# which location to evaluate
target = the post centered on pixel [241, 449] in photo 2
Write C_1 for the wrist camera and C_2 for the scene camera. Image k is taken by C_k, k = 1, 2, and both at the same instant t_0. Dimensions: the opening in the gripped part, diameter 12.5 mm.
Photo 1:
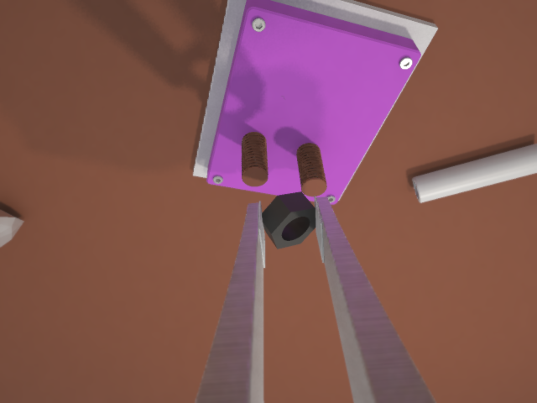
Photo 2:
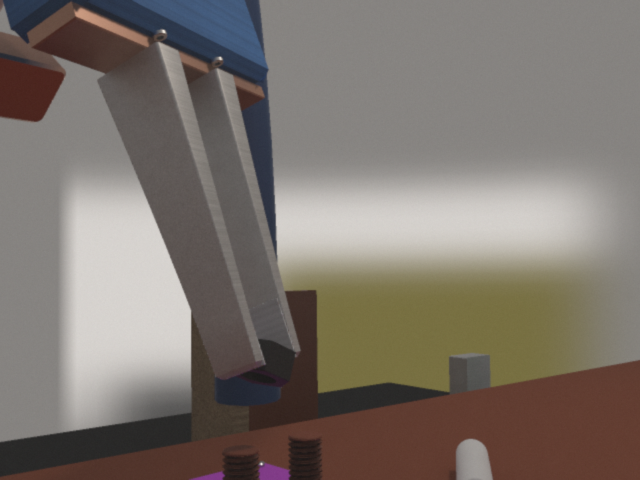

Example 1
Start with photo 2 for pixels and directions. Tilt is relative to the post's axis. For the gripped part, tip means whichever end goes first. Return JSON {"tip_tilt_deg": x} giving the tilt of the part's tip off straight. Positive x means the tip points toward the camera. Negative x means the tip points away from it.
{"tip_tilt_deg": 21}
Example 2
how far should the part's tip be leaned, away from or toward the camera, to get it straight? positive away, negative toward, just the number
+21°
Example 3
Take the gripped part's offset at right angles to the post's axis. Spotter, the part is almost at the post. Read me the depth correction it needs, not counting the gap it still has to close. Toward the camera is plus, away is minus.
+9.1 mm
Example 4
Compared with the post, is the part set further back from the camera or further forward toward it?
Further back
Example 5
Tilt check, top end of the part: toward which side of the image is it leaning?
Right
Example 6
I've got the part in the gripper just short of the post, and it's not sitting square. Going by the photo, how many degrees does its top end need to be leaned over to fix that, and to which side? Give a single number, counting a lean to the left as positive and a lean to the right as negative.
14°
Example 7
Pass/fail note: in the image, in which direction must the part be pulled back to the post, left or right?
Left
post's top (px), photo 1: [255, 177]
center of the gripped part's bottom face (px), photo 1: [282, 211]
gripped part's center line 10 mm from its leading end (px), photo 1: [295, 228]
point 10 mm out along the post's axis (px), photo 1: [255, 194]
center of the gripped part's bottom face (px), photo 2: [257, 377]
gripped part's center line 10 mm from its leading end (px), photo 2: [265, 348]
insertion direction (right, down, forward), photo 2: [0.01, 1.00, -0.04]
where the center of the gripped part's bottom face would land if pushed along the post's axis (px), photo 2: [258, 441]
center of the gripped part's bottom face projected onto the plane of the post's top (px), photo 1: [279, 175]
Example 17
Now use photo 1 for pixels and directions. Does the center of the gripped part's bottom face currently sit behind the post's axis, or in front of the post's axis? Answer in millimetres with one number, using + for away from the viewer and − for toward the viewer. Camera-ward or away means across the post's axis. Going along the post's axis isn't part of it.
-0.5
